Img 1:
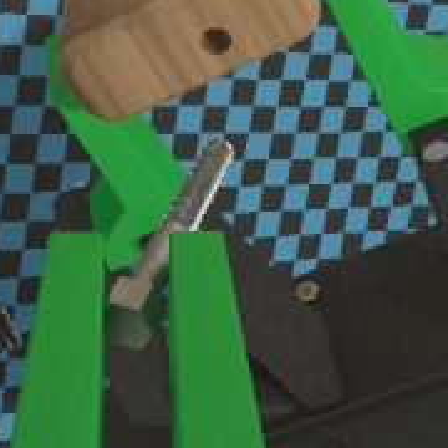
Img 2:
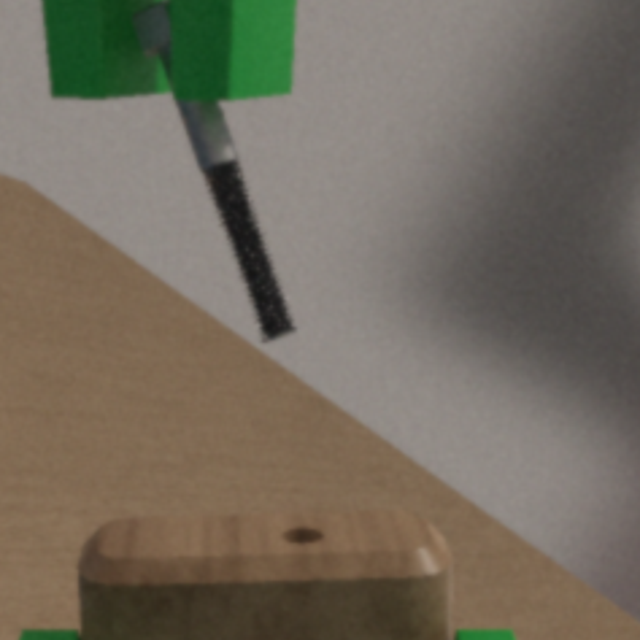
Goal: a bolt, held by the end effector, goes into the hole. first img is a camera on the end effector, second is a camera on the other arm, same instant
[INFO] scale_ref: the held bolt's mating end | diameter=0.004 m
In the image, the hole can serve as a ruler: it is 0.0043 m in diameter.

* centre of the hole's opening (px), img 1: x=216, y=41
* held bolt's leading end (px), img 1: x=219, y=150
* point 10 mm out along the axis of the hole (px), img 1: x=220, y=82
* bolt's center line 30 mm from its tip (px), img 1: x=131, y=311
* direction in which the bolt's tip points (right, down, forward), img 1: [0.35, -0.44, 0.83]
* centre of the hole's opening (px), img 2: x=302, y=535
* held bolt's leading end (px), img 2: x=280, y=336
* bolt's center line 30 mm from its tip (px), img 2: x=171, y=29
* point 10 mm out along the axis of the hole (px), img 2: x=301, y=438
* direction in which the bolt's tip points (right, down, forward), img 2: [0.33, 0.94, 0.07]
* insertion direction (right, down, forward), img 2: [0.01, 0.97, 0.24]
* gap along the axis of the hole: 20.7 mm
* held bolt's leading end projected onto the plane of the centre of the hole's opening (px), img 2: x=282, y=545
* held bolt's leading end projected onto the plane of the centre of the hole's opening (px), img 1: x=210, y=60
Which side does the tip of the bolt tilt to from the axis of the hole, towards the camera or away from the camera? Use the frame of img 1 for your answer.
away
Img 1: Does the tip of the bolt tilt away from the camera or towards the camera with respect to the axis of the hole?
away
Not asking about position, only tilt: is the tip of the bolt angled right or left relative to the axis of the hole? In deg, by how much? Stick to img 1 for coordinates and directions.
right, 21°
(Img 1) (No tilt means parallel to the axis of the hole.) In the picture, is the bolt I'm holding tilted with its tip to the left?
No
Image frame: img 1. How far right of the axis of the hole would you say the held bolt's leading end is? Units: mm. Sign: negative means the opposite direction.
-1.0
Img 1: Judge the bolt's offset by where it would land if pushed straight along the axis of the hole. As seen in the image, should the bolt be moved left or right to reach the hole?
Right
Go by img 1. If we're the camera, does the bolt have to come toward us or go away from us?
toward us
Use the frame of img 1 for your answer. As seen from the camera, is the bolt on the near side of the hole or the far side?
far
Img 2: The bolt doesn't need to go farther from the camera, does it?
Yes, it does.
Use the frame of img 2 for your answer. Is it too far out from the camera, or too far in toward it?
Too far in toward the camera, 2.5 mm.
